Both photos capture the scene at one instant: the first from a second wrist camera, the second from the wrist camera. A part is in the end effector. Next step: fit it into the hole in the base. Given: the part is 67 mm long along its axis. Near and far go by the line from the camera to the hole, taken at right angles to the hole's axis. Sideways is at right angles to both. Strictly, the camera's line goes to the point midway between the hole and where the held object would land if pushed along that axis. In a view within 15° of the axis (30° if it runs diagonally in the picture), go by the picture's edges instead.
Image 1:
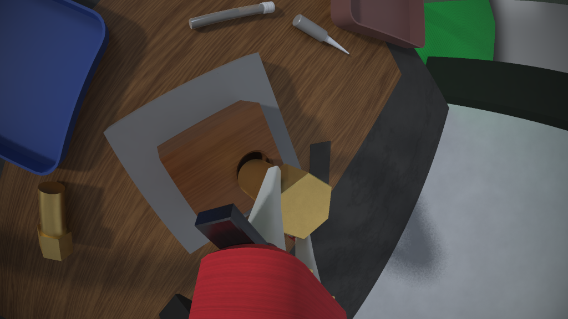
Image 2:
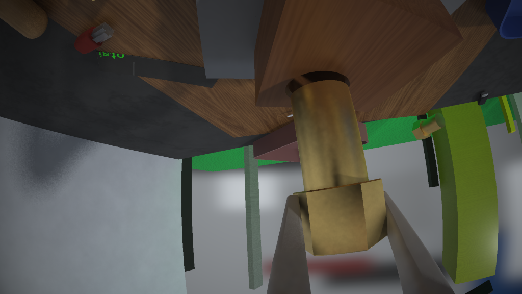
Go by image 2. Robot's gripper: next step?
Swing the part's tail end 4° left and 3° closer to the camera, pivoting on its tip. Shift the part 0.5 mm left and 4.6 mm farther from the camera. Then push it straight in.
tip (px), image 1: (255, 177)
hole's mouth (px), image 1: (255, 170)
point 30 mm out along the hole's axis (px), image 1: (274, 183)
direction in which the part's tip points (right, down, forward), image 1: [-0.52, -0.18, 0.83]
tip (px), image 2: (319, 94)
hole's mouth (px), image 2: (317, 88)
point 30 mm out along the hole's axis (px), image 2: (325, 148)
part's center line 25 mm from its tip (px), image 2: (330, 147)
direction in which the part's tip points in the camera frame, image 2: [-0.12, -0.97, 0.23]
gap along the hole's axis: 5.7 mm
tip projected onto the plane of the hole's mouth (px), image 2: (318, 84)
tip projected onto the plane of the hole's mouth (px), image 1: (251, 174)
